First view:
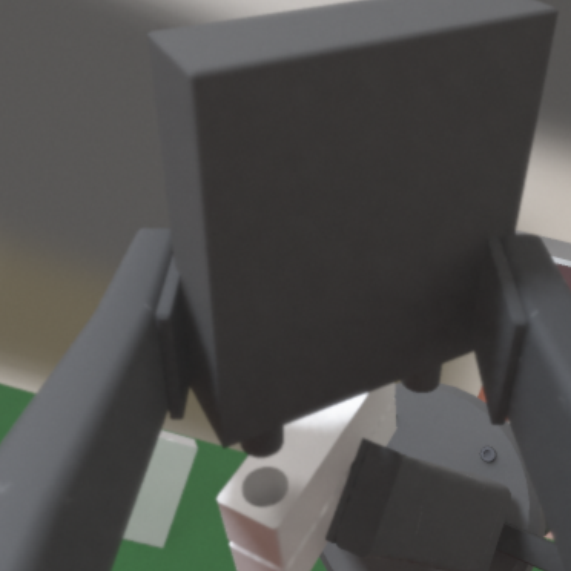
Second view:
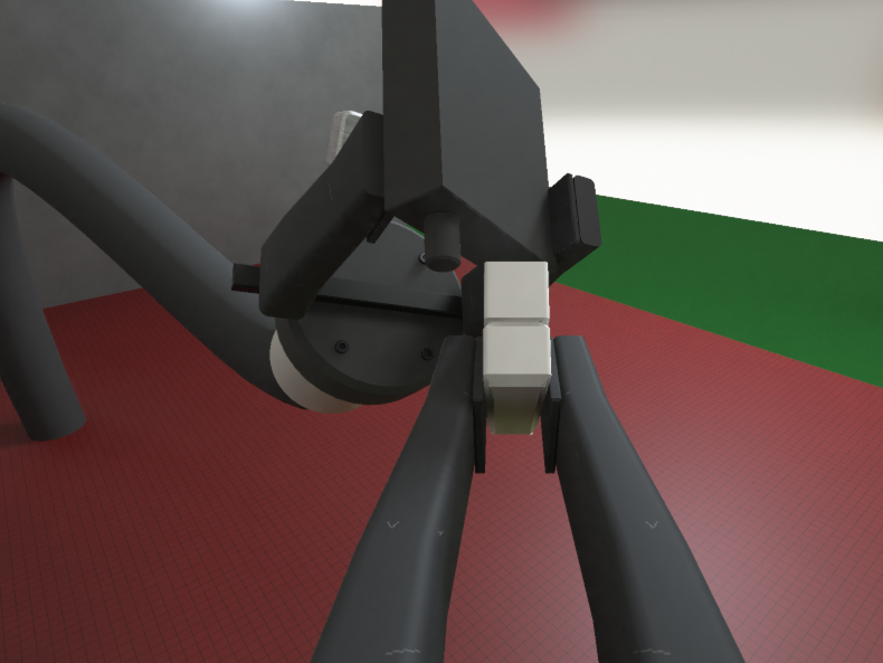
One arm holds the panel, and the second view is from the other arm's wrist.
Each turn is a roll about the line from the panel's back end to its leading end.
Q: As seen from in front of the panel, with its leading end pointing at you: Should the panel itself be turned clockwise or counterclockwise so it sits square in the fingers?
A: Counterclockwise
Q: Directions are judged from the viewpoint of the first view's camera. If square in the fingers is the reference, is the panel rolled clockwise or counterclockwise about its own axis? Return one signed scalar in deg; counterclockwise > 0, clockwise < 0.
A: 29
